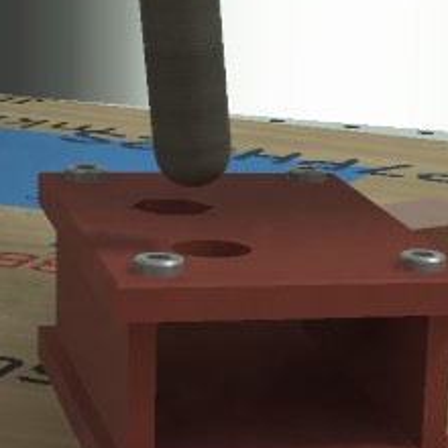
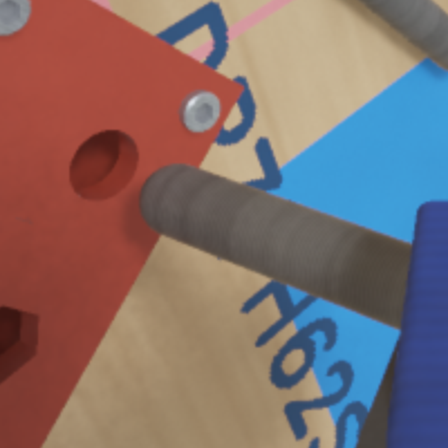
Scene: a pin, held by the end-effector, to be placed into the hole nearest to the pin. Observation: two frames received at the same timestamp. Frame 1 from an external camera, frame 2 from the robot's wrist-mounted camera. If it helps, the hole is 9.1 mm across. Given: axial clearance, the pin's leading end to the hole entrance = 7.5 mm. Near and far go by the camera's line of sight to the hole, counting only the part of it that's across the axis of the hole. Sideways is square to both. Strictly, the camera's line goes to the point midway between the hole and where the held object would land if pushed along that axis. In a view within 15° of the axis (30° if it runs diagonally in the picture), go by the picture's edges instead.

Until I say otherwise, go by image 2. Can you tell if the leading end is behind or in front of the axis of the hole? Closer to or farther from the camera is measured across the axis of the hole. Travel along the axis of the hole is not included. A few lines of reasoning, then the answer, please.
Image 2: leading end at [151, 190], hole at [104, 165]
Image 1: leading end at [195, 184], hole at [211, 248]
Let g be the gap along the axis, d the offset away from image 2's camera, and s the offset downward in image 2
s ≈ -0.4 mm
In image 2 it looks 6.1 mm out along the axis: 0.61 g + 0.79 d = 6.1
In image 1 it looks 7.2 mm out along the axis: 0.98 g - 0.02 d + 0.22 s = 7.2
Solving: g = 7.5 mm, d = 1.9 mm
So: Behind

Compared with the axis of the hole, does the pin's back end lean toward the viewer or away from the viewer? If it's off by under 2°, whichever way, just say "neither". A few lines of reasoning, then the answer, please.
If it were straight, the pin would be seen about 40° from end-on
It's seen about 47° from end-on
Its back end leans 47 - 40 = 7° away from the viewer, so its leading end points toward the viewer
So: Away

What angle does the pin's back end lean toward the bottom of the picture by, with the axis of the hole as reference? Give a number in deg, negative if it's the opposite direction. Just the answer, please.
-8
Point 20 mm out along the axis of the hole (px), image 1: [215, 74]
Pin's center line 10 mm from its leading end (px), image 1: [188, 99]
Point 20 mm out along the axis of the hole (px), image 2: [201, 226]
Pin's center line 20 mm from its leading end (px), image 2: [281, 239]
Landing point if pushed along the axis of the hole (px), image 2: [117, 169]
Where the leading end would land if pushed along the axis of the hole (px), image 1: [194, 249]

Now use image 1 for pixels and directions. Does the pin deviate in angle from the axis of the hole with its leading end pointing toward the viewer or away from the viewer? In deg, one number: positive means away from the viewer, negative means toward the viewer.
9

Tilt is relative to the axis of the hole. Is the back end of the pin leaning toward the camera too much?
Yes
